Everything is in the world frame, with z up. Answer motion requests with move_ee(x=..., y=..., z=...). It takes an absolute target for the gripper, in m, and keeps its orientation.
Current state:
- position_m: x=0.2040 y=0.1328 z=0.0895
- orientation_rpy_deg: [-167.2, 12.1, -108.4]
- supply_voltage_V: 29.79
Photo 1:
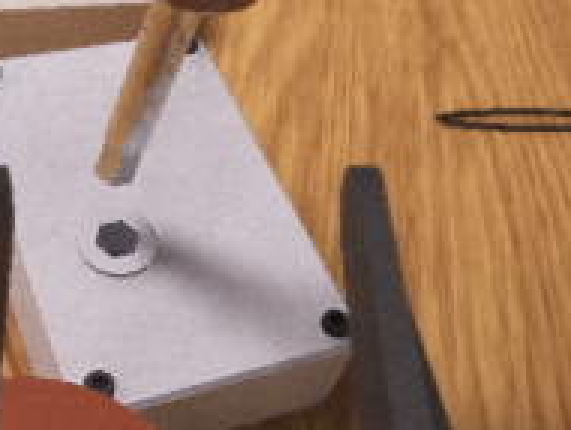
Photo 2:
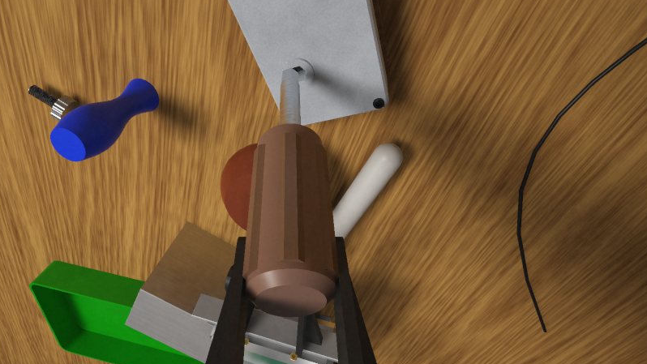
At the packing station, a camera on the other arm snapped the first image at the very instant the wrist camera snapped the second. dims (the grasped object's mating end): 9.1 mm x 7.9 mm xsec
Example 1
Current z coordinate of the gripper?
0.0895 m
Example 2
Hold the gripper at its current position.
move_ee(x=0.2040, y=0.1328, z=0.0895)
